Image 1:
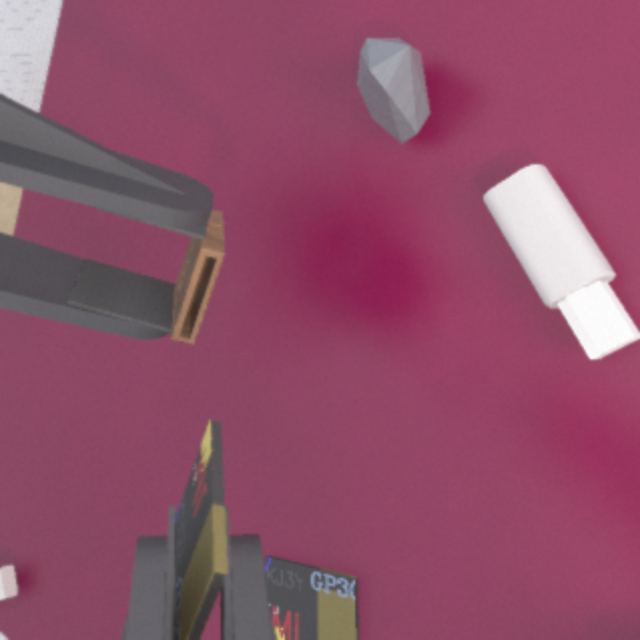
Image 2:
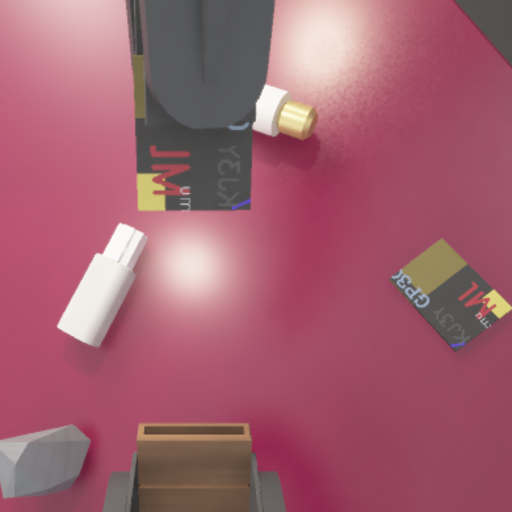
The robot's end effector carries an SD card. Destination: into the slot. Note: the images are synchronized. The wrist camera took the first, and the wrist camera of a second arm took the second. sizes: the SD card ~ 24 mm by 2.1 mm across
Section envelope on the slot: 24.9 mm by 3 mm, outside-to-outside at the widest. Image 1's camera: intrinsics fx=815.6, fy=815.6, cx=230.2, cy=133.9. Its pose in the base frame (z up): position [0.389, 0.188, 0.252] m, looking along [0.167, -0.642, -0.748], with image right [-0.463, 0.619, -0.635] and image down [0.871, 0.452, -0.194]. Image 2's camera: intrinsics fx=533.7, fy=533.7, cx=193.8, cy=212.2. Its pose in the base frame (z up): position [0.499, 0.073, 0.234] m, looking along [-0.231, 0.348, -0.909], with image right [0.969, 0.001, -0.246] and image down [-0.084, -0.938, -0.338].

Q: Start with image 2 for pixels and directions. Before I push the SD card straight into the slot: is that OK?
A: Yes. It's lined up and straight, so push it straight in.
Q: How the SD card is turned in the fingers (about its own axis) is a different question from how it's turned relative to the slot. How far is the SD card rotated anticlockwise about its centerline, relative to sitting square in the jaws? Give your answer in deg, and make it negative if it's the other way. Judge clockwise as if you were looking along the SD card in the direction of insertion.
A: -16.1
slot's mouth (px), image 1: (197, 298)
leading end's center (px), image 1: (197, 469)
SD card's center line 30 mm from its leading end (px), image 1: (198, 615)
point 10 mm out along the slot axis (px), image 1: (197, 321)
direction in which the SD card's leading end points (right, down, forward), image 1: [-0.04, -0.37, 0.93]
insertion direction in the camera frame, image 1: [-0.04, -0.37, 0.93]
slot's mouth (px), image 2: (194, 430)
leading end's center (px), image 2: (194, 209)
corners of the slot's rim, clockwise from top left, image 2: (144, 426), (243, 426), (244, 434), (143, 434)
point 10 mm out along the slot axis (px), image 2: (194, 396)
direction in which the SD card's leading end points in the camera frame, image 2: [0.00, 0.95, 0.30]
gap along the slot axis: 57.6 mm
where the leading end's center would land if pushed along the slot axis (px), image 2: (194, 430)
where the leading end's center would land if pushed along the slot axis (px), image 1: (197, 298)
